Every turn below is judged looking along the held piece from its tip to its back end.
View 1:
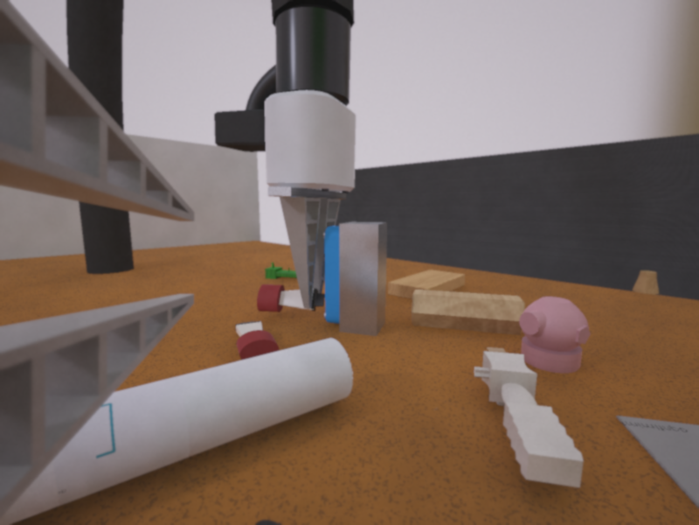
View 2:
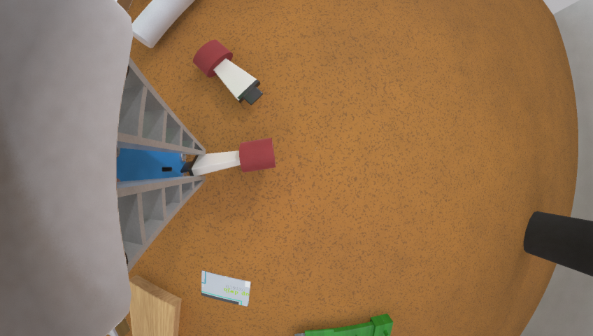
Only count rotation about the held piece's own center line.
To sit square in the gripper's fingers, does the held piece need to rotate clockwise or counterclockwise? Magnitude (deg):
Counterclockwise, 30°

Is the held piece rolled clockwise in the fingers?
Yes
